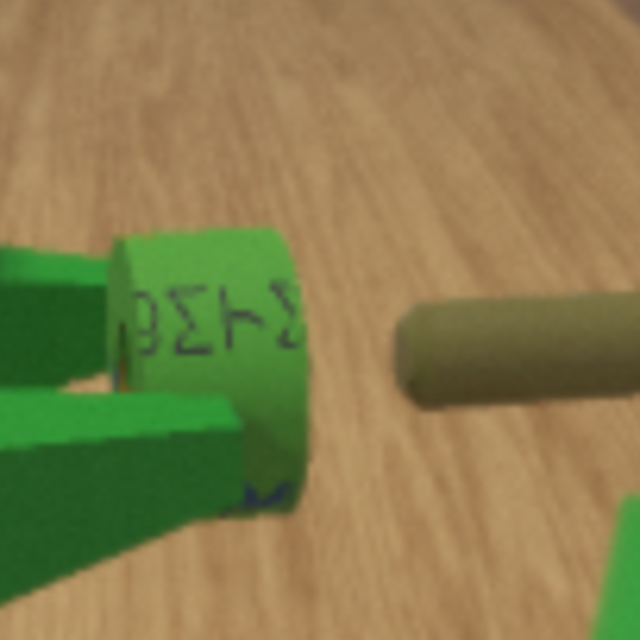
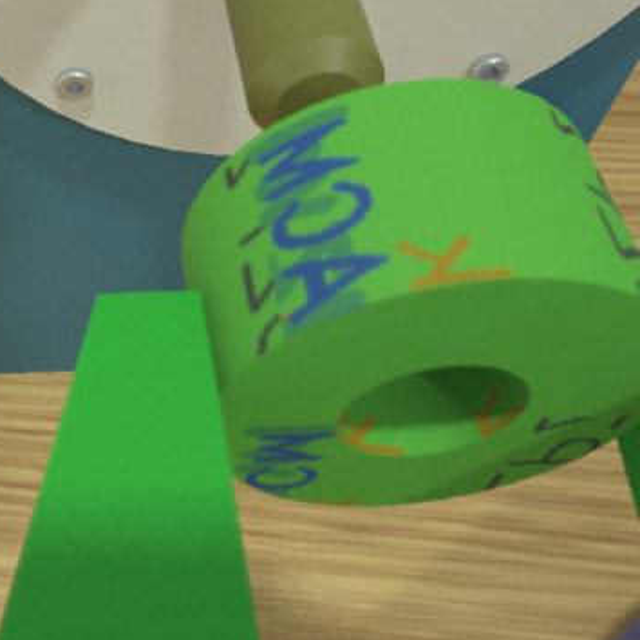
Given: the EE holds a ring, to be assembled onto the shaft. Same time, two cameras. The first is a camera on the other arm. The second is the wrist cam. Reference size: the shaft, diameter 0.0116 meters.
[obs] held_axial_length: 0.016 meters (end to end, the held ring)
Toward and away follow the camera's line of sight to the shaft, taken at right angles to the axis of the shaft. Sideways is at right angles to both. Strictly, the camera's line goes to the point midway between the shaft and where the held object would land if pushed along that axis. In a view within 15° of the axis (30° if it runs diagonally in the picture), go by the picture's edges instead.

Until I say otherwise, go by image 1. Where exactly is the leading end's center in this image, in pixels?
(280, 370)
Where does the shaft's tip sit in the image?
(400, 357)
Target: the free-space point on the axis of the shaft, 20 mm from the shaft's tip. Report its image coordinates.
(213, 369)
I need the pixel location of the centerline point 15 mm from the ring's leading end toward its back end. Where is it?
(136, 380)
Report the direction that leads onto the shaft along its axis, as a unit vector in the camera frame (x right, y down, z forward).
[0.97, -0.07, 0.24]
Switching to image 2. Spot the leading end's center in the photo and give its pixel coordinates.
(375, 226)
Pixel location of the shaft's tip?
(319, 107)
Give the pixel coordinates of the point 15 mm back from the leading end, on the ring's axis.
(426, 398)
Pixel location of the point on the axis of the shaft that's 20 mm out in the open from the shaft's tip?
(373, 299)
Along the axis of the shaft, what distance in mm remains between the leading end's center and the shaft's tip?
13.3 mm
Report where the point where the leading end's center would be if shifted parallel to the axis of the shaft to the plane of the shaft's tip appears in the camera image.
(339, 106)
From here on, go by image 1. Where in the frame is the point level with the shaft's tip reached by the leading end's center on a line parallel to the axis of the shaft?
(404, 363)
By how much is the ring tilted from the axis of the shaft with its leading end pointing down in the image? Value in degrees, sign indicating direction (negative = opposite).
0
